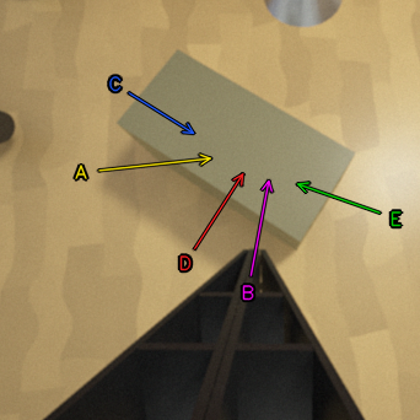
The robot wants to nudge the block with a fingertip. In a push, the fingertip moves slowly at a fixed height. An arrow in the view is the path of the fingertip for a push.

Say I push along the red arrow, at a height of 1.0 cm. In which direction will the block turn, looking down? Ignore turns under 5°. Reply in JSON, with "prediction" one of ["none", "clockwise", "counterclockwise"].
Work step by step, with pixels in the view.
The push goes from (194, 248) to (242, 174).
In the view, it goes mostly up.
The center of mass is at (241, 157). Projected to the push's height, it's at (245, 168).
The push's line passes through the center of mass.
Pushing up, through the center of mass, slides it with almost no turn.
Answer: {"prediction": "none"}
